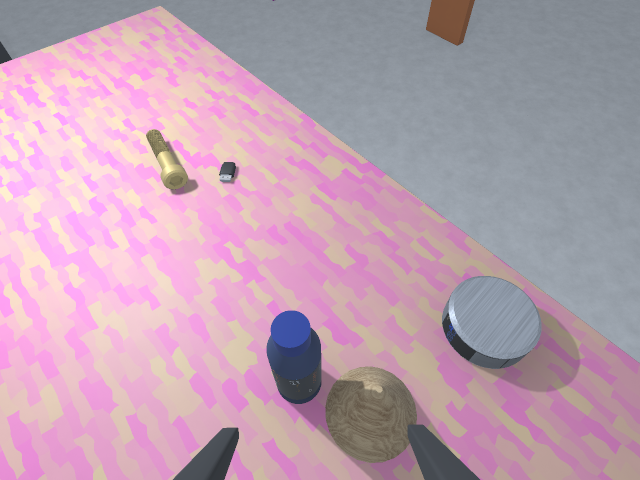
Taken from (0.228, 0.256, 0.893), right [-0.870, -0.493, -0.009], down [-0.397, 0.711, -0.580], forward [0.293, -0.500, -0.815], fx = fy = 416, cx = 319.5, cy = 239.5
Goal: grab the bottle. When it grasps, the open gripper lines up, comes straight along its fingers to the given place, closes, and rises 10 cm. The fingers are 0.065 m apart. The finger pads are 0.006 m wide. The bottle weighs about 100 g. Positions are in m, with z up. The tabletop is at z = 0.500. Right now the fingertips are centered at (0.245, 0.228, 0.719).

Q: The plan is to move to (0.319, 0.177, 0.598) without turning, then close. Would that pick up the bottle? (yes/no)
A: no

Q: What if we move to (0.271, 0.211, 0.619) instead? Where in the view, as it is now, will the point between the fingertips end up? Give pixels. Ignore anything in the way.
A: (299, 416)

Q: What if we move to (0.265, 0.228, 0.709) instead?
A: (280, 411)
